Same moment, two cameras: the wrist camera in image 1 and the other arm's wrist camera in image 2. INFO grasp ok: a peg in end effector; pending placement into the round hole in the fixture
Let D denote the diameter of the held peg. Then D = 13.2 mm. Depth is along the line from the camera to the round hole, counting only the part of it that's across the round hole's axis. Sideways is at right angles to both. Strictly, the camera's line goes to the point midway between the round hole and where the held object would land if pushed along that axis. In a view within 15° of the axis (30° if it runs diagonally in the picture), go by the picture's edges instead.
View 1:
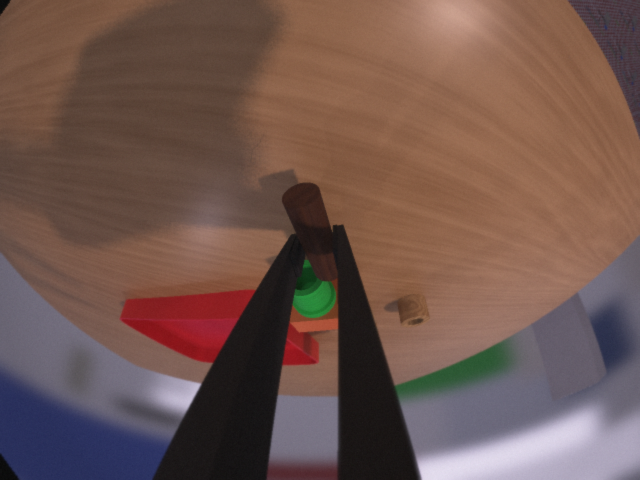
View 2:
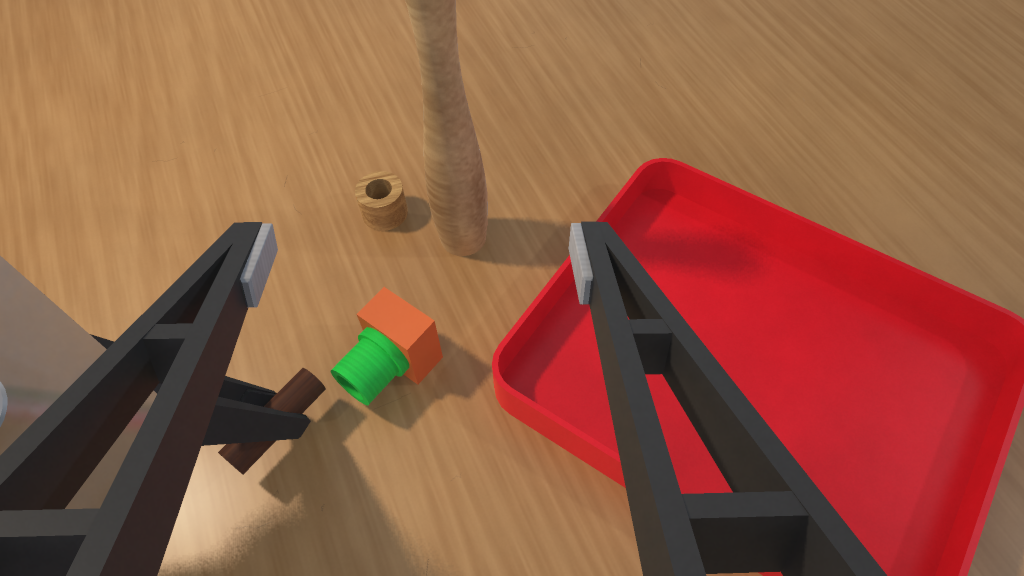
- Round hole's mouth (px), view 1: [303, 277]
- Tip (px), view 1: [328, 269]
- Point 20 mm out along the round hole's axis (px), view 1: [290, 253]
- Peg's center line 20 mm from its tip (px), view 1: [318, 242]
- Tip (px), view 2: [314, 378]
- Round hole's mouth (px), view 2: [349, 387]
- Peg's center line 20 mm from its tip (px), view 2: [278, 414]
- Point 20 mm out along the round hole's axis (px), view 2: [314, 424]
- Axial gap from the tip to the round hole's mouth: 6.2 mm
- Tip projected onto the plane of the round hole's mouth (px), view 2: [324, 367]
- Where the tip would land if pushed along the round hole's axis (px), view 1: [331, 276]

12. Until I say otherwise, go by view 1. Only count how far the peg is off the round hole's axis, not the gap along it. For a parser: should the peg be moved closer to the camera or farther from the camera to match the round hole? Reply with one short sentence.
It should be moved farther from the camera.

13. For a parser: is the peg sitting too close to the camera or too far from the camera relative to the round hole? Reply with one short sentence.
It is too close to the camera.

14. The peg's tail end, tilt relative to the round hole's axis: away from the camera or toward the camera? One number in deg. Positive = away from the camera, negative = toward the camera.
0
